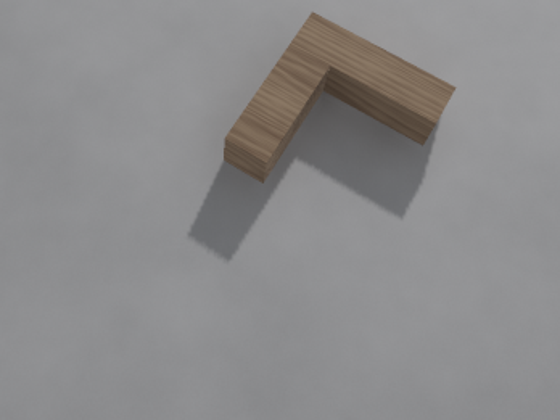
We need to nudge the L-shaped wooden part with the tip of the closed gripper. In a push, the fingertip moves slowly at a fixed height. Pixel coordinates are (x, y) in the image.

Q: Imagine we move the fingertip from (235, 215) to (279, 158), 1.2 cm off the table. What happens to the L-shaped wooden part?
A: It slides along with almost no turn.
